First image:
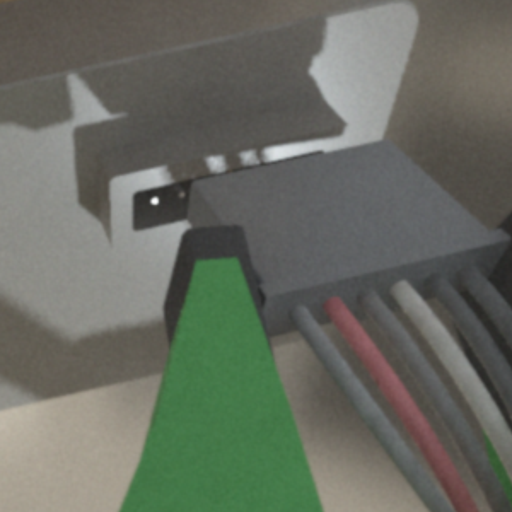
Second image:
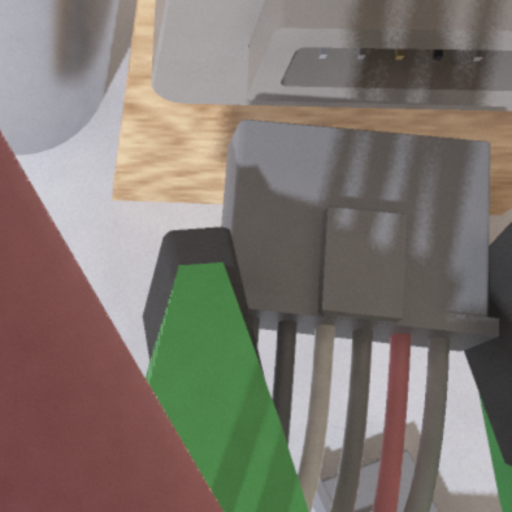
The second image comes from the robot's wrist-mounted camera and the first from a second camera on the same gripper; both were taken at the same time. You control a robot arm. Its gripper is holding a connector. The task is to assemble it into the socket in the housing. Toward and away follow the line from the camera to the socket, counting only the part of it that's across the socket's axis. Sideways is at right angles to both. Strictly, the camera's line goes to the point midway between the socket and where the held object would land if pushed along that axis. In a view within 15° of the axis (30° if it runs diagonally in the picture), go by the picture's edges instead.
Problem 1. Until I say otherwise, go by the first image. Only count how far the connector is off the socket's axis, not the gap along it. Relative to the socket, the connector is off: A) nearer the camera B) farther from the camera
A

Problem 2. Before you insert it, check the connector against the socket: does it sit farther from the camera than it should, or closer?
Closer

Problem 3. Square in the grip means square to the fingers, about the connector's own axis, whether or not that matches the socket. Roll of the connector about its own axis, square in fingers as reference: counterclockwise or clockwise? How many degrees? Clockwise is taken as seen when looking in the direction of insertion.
1° counterclockwise

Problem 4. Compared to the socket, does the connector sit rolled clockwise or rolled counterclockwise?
Clockwise

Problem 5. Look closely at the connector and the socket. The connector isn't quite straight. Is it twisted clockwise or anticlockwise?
clockwise

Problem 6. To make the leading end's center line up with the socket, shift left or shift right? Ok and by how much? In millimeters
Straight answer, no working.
7.2 mm left

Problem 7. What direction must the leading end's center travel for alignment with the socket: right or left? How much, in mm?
7.2 mm left
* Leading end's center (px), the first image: (286, 179)
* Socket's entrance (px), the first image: (226, 191)
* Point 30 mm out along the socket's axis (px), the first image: (321, 336)
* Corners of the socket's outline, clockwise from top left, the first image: (131, 192), (326, 148), (315, 190), (131, 232)
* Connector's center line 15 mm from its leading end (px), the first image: (344, 247)
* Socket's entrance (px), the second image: (419, 69)
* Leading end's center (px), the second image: (353, 143)
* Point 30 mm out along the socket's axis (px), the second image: (423, 324)
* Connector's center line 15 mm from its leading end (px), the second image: (347, 262)
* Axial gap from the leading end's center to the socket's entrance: 6.4 mm
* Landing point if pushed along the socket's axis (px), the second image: (353, 94)
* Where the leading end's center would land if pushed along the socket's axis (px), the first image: (266, 154)
